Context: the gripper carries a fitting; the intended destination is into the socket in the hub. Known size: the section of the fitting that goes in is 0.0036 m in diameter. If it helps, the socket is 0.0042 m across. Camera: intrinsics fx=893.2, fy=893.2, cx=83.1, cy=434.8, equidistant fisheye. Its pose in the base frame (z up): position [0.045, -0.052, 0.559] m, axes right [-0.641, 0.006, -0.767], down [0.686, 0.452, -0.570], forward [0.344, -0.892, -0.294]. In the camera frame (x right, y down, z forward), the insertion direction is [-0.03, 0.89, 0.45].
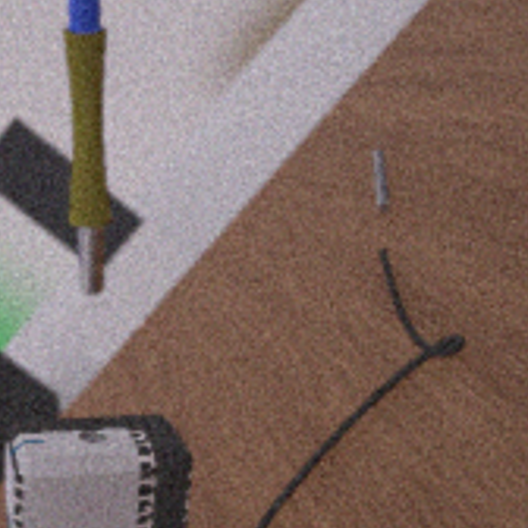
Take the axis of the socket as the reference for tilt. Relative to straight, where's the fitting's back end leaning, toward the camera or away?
It's leaning toward the camera.
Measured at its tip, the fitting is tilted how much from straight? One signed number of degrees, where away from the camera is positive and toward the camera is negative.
+6°
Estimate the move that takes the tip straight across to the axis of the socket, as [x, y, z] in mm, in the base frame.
[-0.4, 4.9, -0.5]
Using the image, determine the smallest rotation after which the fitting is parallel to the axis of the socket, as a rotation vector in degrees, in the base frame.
[4, -3, 5]
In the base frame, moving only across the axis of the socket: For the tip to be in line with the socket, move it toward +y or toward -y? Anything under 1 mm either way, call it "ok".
+y
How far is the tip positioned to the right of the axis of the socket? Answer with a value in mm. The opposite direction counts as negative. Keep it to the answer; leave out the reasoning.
-1
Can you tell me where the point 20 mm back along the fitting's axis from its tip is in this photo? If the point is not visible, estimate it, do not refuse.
[88, 161]
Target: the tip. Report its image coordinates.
[92, 291]
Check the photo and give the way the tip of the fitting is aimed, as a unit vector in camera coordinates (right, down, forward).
[0.03, 0.84, 0.55]
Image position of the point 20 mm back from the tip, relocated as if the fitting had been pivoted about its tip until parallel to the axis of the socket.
[97, 158]
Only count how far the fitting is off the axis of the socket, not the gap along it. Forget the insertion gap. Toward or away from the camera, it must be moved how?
Toward the camera
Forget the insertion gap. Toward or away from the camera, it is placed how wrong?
Too far away from the camera
